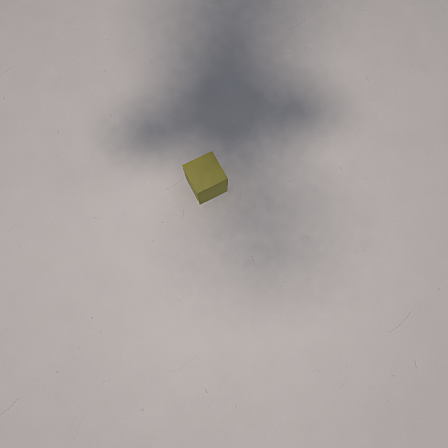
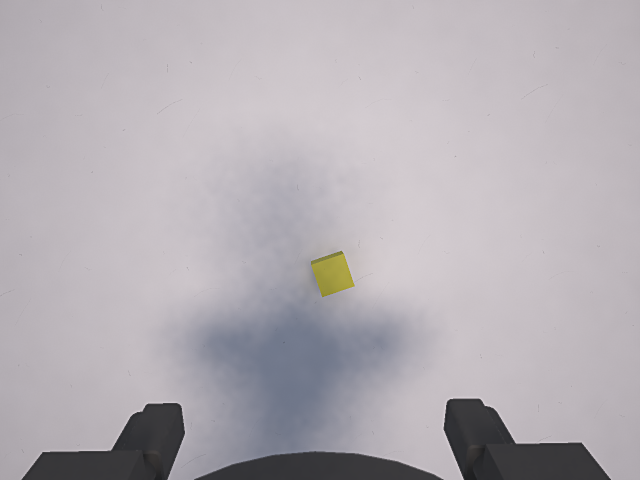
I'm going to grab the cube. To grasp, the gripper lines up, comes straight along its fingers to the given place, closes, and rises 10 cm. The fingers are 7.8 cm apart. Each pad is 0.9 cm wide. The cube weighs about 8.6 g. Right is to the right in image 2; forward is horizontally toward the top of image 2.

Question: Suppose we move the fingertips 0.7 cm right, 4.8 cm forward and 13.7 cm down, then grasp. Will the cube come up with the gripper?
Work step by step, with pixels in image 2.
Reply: Open fingertips: (262, 234) and (386, 233)
Their height above the table: 1.4 cm
Way in: clear.
Between the pads: nothing. They close 0.5 cm to the side of it.
Answer: No.
